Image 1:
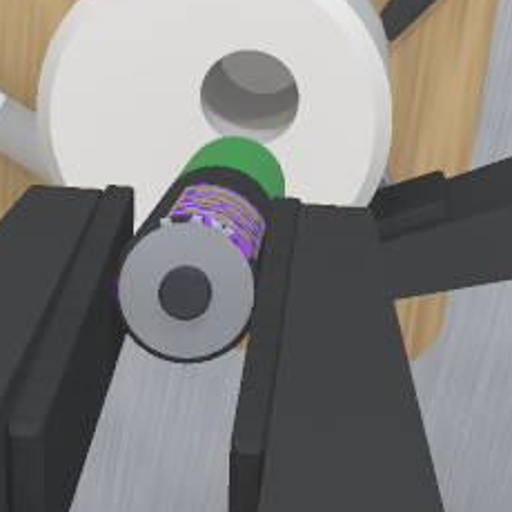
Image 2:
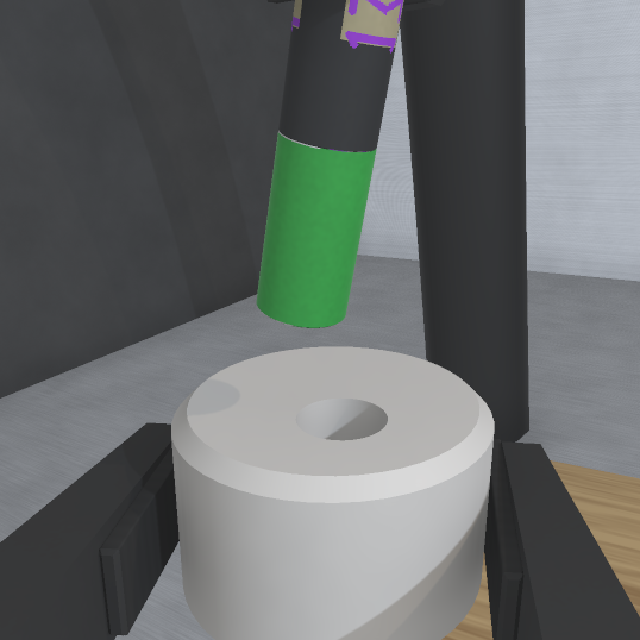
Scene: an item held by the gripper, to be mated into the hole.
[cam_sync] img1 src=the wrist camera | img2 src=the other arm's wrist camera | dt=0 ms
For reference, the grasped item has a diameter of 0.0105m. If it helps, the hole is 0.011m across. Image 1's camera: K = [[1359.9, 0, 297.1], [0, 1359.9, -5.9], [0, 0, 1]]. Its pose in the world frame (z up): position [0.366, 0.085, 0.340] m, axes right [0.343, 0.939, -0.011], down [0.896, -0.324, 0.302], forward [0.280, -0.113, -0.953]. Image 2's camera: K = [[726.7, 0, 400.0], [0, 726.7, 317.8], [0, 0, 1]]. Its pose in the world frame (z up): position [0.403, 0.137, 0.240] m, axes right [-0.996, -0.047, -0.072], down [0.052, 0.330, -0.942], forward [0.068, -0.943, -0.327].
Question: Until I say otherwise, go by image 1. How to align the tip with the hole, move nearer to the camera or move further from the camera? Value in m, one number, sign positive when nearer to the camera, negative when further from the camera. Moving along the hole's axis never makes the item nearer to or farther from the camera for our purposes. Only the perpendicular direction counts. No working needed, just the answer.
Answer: 0.0057
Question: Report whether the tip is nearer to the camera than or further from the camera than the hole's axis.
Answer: Further
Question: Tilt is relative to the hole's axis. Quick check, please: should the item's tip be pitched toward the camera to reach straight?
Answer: Yes
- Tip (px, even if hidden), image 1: [234, 187]
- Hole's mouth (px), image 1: [249, 98]
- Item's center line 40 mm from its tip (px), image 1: [192, 277]
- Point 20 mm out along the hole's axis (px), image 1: [231, 156]
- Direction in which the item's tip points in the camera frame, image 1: [0.03, -0.02, 1.00]
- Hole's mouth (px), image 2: [342, 418]
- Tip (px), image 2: [301, 309]
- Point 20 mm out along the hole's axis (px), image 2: [343, 255]
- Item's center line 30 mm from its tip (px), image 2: [343, 42]
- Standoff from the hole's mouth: 0.0126 m
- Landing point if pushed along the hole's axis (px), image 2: [302, 406]
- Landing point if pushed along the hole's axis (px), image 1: [244, 147]
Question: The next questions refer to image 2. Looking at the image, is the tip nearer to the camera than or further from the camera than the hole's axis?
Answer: Further
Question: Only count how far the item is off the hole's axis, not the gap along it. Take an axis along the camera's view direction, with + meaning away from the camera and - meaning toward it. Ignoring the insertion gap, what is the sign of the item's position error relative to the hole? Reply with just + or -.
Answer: +
